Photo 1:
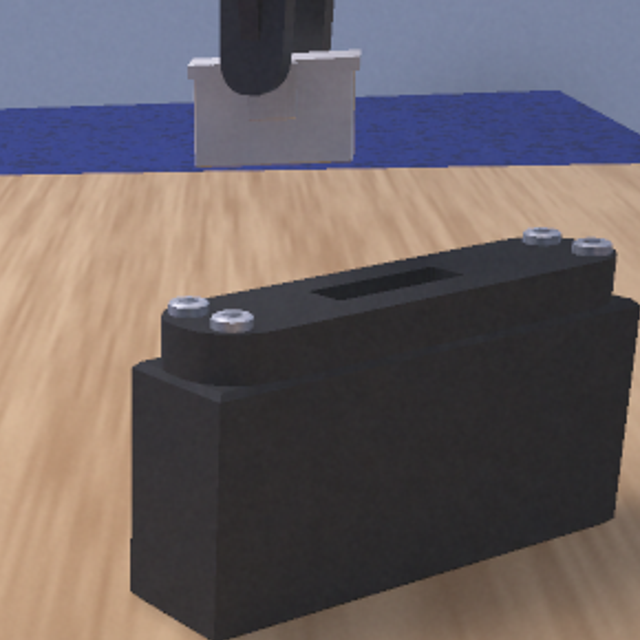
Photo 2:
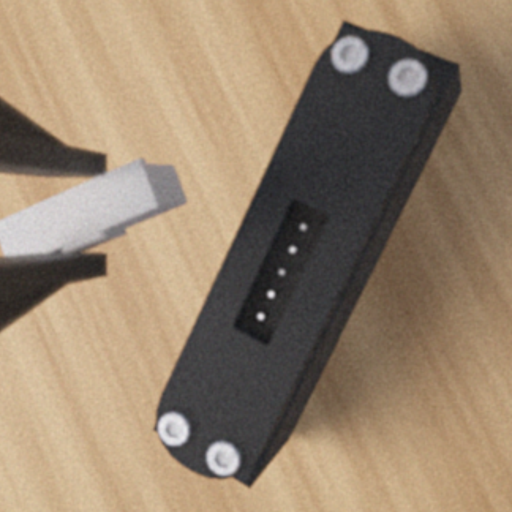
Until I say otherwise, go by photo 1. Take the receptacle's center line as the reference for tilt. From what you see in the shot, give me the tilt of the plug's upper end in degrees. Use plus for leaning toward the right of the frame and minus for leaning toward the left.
-2°
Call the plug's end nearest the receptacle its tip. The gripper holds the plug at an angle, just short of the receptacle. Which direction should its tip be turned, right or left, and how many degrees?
Left, 2 degrees
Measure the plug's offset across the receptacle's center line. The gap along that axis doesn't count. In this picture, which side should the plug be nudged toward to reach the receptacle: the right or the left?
It should be nudged toward the right.
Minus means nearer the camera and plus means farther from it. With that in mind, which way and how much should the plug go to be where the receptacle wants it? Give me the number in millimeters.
-18.6 mm
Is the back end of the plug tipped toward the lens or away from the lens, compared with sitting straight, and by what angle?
Toward the lens, 2°
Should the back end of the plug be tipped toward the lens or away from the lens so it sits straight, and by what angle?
Away from the lens, 2°
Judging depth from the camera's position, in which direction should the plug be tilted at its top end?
Away from the camera's position
